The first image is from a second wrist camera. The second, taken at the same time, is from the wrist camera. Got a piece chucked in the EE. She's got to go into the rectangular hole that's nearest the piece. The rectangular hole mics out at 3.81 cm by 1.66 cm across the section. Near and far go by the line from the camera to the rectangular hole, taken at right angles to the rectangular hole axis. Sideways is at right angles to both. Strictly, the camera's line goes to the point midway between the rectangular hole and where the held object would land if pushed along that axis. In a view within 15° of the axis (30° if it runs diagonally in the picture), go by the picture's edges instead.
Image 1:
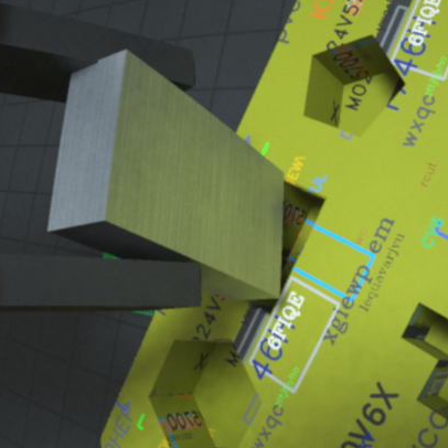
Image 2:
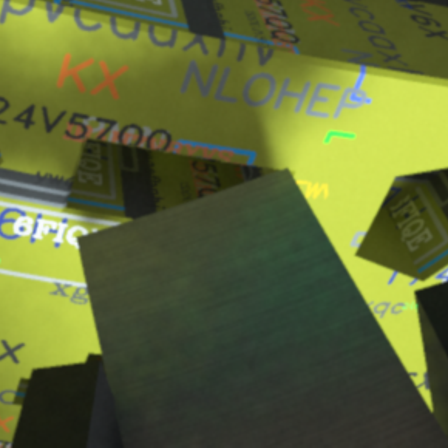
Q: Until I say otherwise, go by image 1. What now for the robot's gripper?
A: Swing the piece's tail end 7° down in the image, pivoting on its tip. Roll it 30° clockwise, as seen from its tail end. Move the piece 1 mm down in the image. Then slide it straight in.
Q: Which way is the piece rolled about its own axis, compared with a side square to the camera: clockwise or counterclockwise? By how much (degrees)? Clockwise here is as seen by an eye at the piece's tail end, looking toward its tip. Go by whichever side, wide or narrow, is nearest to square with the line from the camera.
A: Counterclockwise, 33°
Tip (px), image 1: (257, 236)
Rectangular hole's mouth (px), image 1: (275, 245)
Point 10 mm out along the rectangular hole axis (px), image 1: (258, 240)
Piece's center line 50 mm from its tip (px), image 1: (149, 172)
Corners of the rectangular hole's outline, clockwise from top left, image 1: (280, 179), (324, 198), (269, 314), (229, 289)
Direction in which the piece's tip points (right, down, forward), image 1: [0.58, 0.16, 0.80]
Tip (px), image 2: (192, 234)
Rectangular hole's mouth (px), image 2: (179, 193)
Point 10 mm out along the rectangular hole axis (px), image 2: (185, 229)
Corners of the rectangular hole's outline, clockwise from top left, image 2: (87, 140), (291, 173), (261, 238), (65, 210)
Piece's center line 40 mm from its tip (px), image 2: (265, 416)
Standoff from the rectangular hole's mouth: 11 mm
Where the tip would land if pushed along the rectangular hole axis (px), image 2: (184, 194)
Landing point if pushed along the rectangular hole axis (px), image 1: (276, 242)
